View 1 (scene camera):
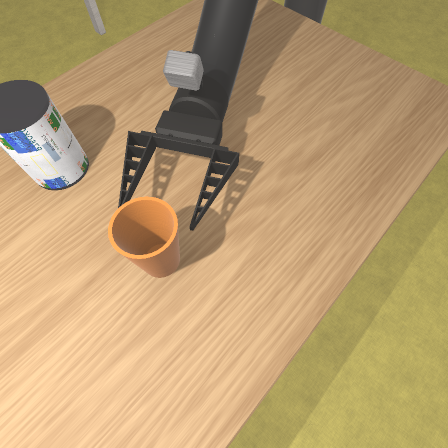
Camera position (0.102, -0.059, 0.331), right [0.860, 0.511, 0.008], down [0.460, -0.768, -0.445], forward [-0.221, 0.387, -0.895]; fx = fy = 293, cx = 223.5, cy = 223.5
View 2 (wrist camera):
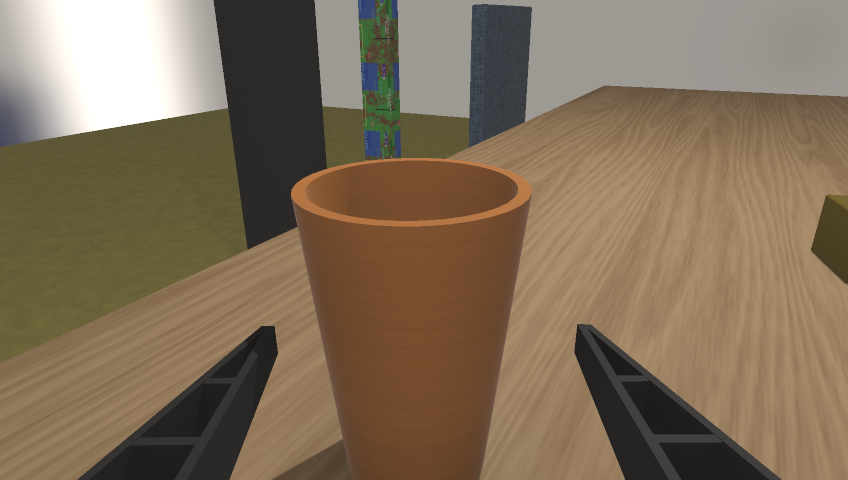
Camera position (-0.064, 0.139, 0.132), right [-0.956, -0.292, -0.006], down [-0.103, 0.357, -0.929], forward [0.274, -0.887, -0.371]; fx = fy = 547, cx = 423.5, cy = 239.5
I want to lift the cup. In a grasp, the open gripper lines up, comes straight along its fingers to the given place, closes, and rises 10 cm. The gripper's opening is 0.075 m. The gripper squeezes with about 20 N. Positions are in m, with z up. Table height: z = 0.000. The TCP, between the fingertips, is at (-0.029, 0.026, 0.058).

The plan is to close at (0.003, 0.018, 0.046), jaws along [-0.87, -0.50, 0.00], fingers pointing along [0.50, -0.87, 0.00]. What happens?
A finger hits the cup on the way in.
